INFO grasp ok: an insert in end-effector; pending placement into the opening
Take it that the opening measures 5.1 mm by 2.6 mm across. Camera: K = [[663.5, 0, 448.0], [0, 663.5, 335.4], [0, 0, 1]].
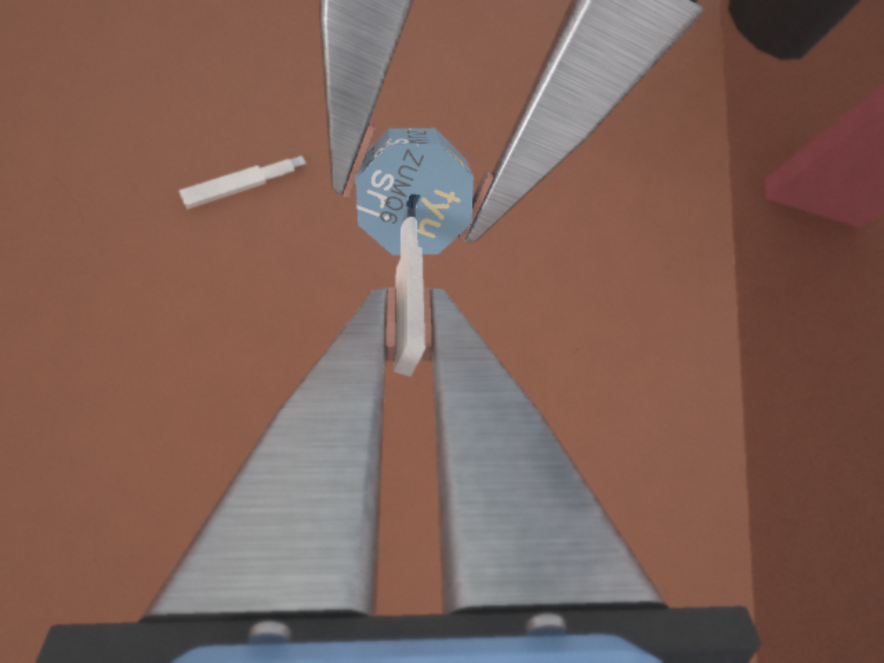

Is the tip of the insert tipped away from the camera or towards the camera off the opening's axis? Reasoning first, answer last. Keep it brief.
If it were straight, the insert would be seen about 22° from end-on
It's seen about 29° from end-on
Its back end leans 29 - 22 = 7° away from the camera, so its tip points towards the camera
So: towards
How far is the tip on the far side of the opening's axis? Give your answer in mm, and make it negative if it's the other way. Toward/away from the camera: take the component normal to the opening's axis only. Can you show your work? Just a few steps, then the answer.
Tip at (408, 214), opening at (412, 201)
Gap along the axis ≈ 1.6 mm
Pushed straight in, it lands at (408, 212)
Its miss has a component of 10.2 px away from the camera
Scale that way ≈ 3.44 px/mm
Offset = 10.2 / 3.44 = 3.0 mm
So: 3.0
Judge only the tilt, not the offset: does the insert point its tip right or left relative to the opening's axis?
right
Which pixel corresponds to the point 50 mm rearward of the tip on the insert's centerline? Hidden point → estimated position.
(409, 327)
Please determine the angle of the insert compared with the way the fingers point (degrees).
0°
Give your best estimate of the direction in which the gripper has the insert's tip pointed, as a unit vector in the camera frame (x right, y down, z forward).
[-0.05, -0.63, 0.77]
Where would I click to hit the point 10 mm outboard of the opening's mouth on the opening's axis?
(414, 215)
